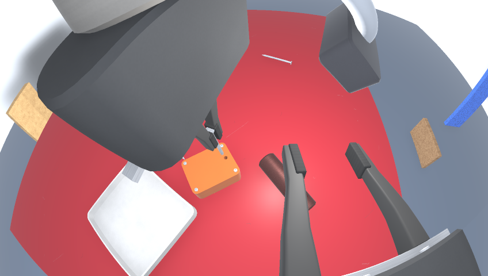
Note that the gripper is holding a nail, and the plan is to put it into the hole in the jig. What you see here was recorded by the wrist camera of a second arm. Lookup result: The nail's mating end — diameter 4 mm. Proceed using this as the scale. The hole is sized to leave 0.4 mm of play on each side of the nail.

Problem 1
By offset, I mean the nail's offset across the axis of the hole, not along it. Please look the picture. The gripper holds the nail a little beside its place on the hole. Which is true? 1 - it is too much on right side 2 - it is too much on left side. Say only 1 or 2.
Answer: 2

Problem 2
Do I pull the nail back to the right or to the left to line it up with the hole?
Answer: right

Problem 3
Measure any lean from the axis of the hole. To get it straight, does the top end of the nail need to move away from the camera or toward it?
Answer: Away

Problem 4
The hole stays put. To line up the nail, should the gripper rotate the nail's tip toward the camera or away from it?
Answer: Rotate the tip 7° toward the camera.

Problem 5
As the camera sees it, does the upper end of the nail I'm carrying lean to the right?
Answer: No

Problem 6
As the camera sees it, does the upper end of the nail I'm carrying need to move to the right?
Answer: Yes

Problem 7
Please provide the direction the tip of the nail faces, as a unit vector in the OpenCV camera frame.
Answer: [0.07, 0.44, 0.89]

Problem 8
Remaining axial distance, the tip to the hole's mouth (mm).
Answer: Unclear from this far: probably 0 to 20 mm. A closer look would help.

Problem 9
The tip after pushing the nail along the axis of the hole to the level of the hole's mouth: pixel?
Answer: (224, 158)

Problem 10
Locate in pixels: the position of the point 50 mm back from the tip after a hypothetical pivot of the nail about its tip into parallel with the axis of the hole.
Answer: (216, 133)
